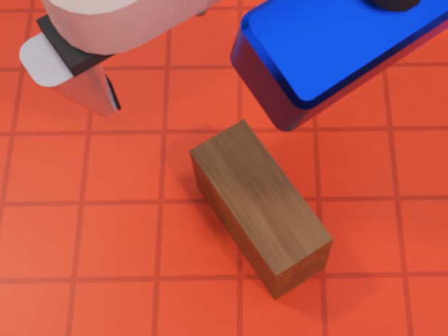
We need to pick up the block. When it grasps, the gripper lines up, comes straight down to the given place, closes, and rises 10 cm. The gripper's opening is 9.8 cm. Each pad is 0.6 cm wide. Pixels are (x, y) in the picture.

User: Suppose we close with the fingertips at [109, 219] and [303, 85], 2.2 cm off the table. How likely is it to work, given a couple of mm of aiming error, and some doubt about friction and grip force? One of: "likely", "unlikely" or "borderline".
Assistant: borderline
